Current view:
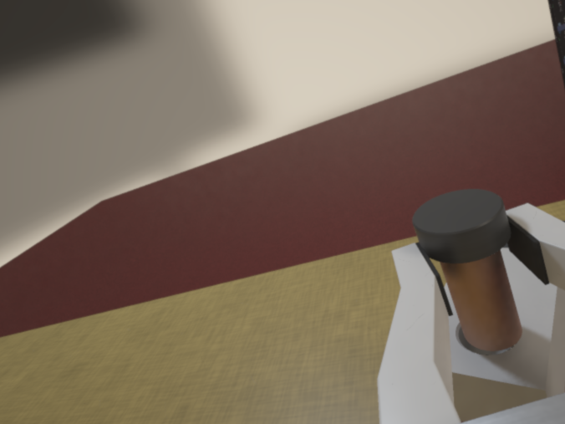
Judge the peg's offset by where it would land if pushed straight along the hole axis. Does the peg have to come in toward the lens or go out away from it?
out
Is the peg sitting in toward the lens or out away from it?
in
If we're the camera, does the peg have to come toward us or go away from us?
away from us
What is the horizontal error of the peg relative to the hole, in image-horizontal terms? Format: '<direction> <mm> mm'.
right 1.9 mm
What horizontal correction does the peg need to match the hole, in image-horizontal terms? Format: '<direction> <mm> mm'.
left 1.9 mm
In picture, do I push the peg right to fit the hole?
No
